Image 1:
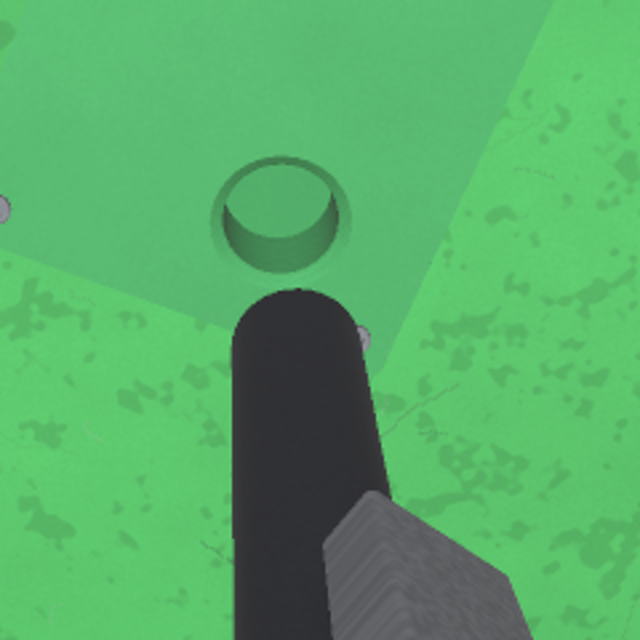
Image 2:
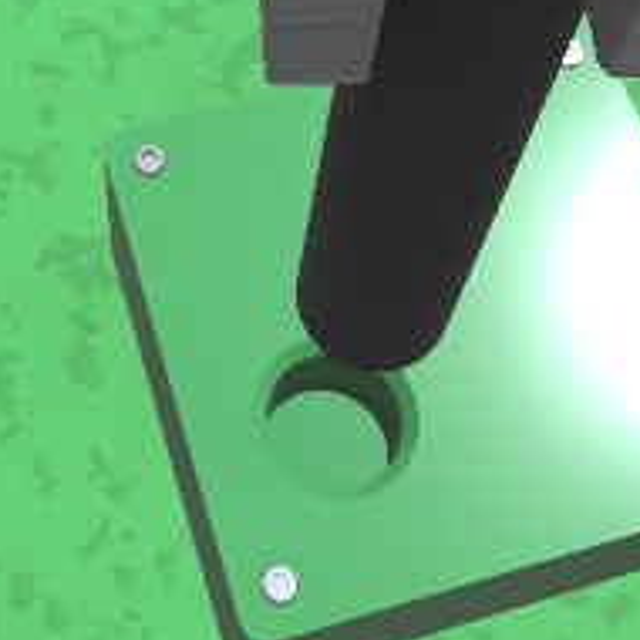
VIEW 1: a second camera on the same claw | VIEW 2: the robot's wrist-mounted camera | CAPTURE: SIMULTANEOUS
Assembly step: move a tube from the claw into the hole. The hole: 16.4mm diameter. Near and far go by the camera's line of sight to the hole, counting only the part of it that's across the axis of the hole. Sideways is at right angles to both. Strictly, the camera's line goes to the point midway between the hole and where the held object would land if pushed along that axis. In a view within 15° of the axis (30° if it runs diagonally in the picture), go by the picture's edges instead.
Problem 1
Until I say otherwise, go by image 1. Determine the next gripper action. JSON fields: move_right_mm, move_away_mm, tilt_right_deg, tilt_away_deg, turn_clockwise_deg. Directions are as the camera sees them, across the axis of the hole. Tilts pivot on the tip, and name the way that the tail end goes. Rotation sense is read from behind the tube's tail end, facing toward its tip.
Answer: {"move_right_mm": -0.3, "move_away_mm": -0.4, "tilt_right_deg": 0, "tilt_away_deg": 0, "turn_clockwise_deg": 0}
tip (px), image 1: x=296, y=348
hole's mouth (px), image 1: x=281, y=223
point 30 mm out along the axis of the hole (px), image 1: x=289, y=308
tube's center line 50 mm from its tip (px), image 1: x=321, y=593
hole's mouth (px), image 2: x=335, y=416
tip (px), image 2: x=372, y=296
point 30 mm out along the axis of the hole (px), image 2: x=361, y=330
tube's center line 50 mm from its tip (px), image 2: x=451, y=41
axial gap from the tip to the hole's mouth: 40.9 mm
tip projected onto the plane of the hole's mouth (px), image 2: x=335, y=420
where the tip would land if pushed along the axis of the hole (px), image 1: x=283, y=226
